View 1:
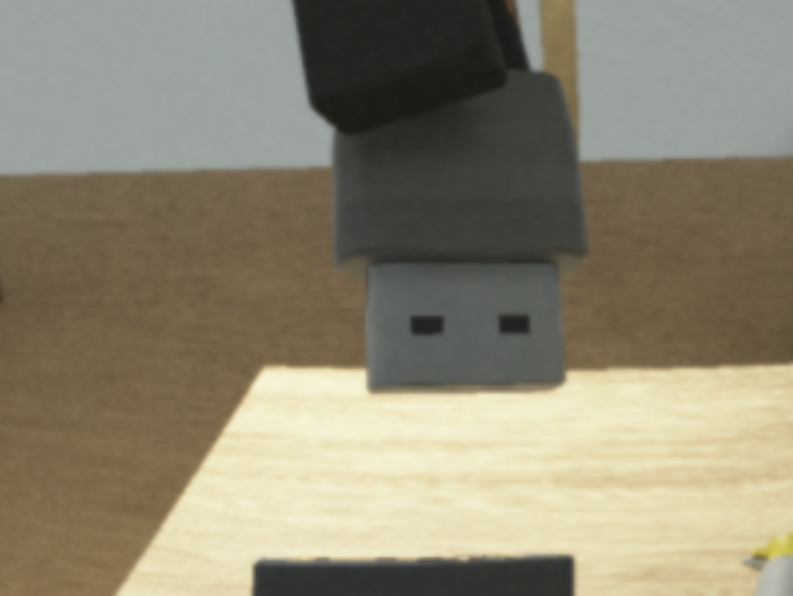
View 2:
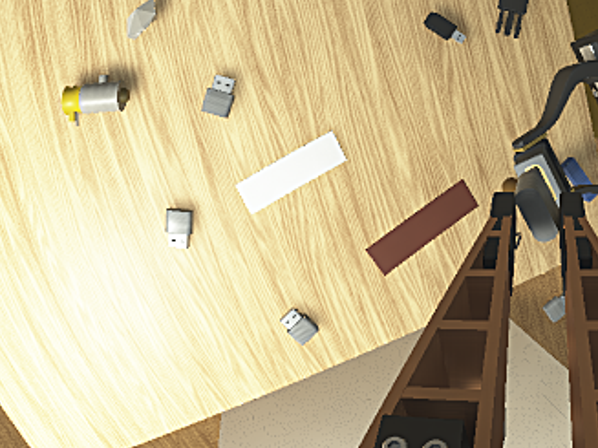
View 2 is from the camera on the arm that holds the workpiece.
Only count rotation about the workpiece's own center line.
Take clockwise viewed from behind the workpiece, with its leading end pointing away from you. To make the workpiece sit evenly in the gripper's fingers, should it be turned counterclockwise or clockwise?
Clockwise

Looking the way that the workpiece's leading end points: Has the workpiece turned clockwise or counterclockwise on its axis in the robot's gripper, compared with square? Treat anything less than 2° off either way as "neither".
Counterclockwise

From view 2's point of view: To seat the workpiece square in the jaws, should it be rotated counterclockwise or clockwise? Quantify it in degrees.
25.7° clockwise

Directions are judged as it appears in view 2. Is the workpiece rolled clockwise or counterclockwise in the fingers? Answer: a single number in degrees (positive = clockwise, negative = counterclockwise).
-25.7
